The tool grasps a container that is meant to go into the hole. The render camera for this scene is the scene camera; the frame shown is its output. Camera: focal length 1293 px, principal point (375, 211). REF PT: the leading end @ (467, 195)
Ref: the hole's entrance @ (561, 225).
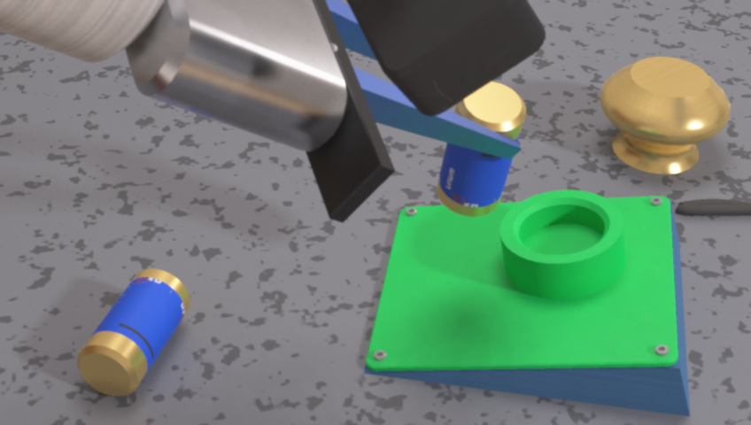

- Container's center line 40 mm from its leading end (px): (488, 120)
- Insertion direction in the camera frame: [0.16, 0.81, 0.57]
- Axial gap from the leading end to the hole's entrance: 28.7 mm
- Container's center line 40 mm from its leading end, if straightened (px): (454, 102)
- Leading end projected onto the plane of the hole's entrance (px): (476, 256)

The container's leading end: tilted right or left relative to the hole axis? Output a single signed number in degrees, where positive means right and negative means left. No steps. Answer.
-16

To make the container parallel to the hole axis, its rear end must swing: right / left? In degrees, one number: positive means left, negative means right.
16

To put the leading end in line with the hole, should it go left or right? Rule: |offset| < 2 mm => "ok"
Right

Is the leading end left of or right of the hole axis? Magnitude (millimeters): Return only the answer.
Left, 33.5 mm

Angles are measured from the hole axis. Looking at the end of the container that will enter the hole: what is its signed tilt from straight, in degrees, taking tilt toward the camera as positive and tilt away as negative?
-15°

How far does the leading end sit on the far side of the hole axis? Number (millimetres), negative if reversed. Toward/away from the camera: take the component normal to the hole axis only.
-13.5

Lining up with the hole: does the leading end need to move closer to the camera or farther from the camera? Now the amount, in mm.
Farther, 13.5 mm
